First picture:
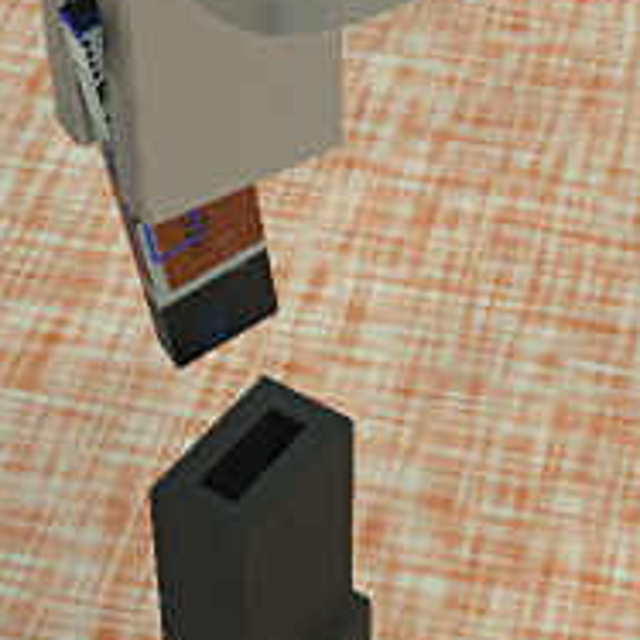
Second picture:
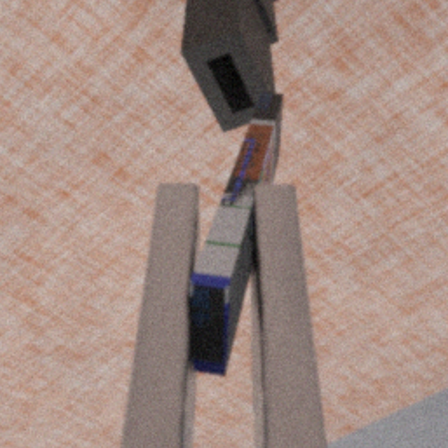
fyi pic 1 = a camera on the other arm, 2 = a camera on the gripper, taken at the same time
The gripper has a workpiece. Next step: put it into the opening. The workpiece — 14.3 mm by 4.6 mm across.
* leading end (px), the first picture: [219, 328]
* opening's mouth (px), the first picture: [253, 454]
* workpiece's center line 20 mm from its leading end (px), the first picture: [198, 239]
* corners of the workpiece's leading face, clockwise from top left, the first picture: [159, 344], [260, 285], [280, 312], [178, 371]
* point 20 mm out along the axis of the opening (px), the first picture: [248, 339]
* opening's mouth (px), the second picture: [231, 84]
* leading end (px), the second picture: [270, 124]
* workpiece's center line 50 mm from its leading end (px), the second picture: [228, 262]
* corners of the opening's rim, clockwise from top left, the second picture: [205, 61], [229, 52], [255, 106], [232, 114]
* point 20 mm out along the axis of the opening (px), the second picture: [231, 137]
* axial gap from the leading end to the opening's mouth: 14.5 mm
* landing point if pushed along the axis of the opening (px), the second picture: [267, 87]
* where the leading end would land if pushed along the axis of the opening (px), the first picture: [224, 410]
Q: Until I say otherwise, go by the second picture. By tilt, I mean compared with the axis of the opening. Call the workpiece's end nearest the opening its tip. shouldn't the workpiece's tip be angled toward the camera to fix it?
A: yes
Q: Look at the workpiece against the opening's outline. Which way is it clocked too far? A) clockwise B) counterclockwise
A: A
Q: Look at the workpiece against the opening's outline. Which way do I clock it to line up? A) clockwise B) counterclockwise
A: B
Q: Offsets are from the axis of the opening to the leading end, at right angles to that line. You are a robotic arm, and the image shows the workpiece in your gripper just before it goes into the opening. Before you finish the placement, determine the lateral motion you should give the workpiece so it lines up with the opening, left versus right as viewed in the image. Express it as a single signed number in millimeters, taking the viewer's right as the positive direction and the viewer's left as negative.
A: -8.2 mm
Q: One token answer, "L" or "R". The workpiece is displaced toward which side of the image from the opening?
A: R
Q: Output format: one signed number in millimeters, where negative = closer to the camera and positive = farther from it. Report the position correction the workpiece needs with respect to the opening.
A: -1.2
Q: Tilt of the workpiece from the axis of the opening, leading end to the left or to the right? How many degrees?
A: right, 9.6°
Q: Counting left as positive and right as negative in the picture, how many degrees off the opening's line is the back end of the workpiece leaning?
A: 9.6°
